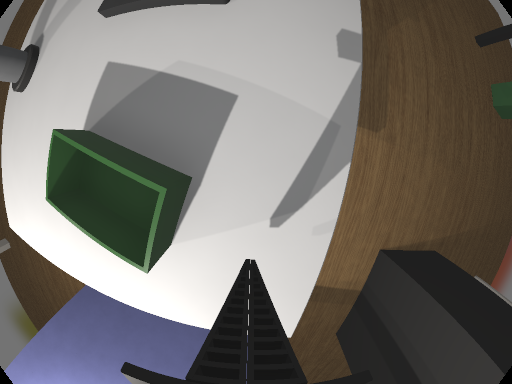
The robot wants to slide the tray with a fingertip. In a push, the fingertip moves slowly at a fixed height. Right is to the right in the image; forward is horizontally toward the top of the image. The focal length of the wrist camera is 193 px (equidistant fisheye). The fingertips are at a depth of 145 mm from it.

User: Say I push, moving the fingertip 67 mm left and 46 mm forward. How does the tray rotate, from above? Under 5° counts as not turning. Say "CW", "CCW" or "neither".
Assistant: neither
